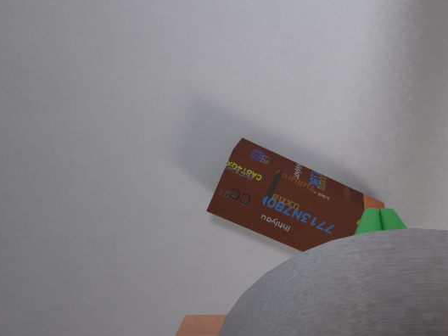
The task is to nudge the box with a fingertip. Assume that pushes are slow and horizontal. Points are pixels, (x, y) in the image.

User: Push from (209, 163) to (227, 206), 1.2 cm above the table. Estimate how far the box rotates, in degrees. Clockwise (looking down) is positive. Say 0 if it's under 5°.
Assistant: -18
